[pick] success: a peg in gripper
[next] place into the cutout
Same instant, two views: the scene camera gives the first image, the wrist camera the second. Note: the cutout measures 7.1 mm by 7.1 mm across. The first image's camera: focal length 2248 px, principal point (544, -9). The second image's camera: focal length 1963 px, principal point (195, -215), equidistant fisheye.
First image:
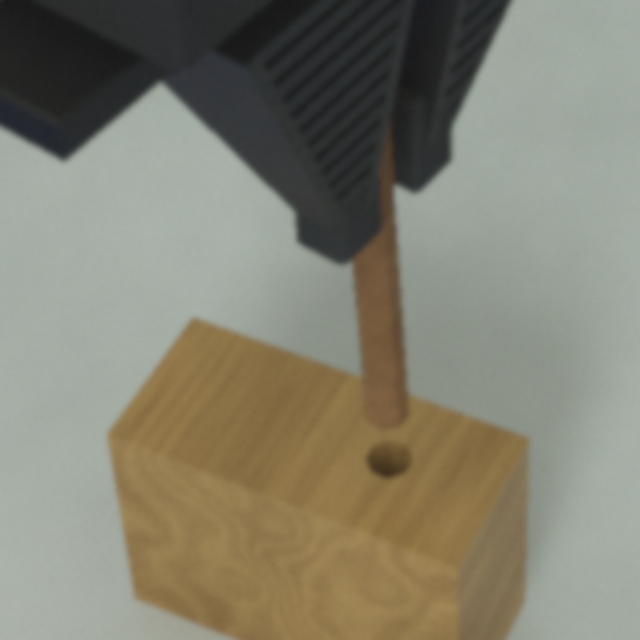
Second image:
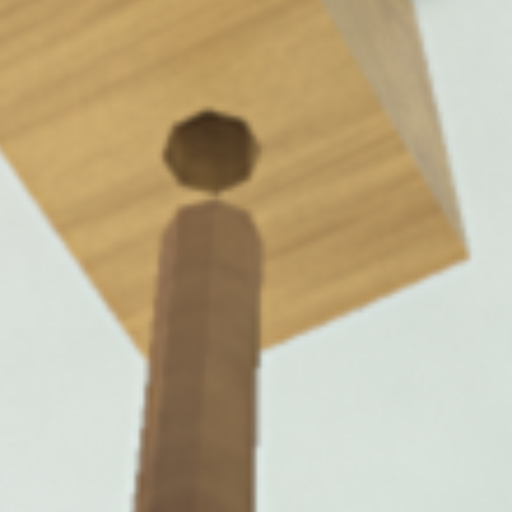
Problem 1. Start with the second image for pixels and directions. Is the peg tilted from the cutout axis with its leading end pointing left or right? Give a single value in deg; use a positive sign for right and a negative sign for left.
3
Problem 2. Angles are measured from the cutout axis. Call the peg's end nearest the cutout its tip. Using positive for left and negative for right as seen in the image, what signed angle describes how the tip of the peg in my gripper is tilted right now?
-3°
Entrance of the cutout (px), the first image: (389, 459)
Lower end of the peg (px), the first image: (387, 412)
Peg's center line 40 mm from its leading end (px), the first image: (374, 246)
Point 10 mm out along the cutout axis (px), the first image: (387, 419)
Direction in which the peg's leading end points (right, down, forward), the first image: [0.00, 0.73, 0.69]
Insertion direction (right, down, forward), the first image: [-0.02, 0.76, 0.65]
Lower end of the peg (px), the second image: (212, 238)
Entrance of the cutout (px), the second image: (211, 152)
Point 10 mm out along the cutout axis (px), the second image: (212, 224)
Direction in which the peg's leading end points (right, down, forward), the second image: [0.05, -0.37, 0.93]
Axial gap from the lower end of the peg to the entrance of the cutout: 11.7 mm
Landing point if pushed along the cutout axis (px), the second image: (211, 153)
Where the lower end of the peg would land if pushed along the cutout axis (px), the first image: (389, 459)
